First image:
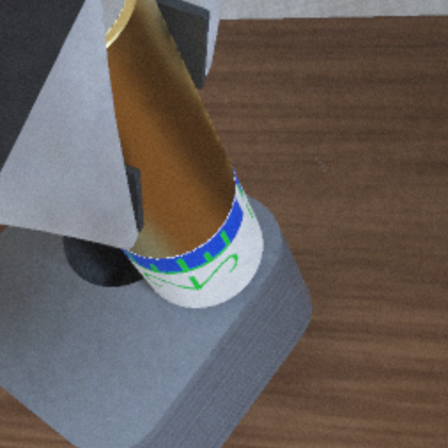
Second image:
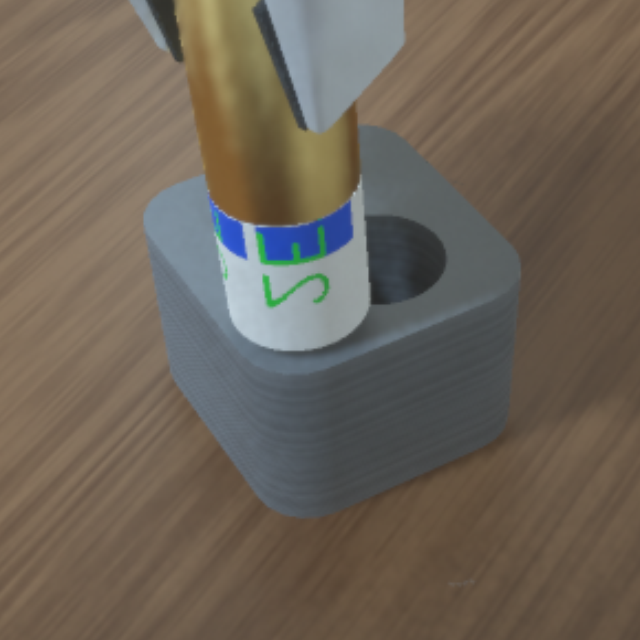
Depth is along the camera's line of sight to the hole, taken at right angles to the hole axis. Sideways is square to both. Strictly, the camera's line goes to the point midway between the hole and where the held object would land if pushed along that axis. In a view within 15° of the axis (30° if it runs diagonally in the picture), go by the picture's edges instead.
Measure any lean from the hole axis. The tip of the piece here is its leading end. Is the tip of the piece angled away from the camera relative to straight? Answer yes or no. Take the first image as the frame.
yes
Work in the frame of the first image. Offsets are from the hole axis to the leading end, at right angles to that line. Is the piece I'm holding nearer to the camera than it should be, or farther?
It's nearer than it should be.
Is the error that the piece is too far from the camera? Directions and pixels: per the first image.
No
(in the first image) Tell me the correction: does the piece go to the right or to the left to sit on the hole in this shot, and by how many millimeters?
To the left, 9.4 millimeters
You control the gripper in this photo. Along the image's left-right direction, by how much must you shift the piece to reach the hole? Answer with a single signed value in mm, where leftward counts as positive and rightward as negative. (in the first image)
+9.4 mm
